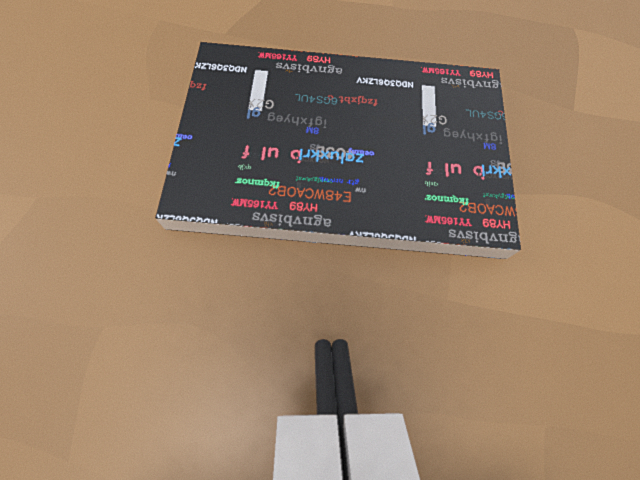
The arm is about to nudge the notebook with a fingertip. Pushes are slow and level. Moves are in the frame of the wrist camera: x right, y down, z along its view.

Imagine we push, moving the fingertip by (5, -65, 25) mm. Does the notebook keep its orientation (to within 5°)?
Yes.
